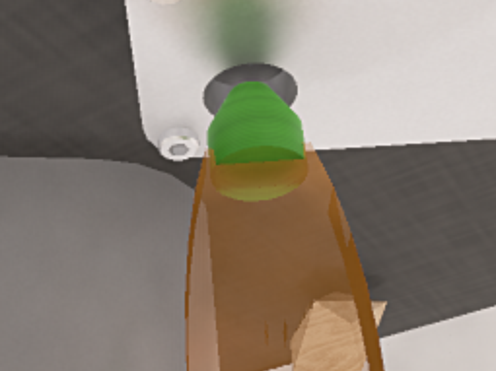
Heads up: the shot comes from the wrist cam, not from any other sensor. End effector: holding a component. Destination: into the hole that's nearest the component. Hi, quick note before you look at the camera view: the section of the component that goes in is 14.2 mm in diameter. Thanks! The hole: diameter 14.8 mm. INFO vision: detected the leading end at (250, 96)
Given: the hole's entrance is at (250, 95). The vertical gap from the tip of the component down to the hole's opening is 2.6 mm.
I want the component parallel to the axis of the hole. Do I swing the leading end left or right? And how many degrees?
Right, 0.1 degrees
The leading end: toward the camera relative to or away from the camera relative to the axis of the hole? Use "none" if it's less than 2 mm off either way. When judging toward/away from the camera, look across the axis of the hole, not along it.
Toward
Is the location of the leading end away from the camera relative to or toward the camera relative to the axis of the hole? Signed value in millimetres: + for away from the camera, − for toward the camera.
-3.2
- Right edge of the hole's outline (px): (297, 89)
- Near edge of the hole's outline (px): (246, 63)
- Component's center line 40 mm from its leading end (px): (278, 339)
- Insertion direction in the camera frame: [-0.08, -0.91, 0.42]
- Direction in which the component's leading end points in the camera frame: [-0.08, -0.91, 0.42]
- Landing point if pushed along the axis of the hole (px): (248, 82)
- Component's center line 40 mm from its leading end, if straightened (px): (277, 339)
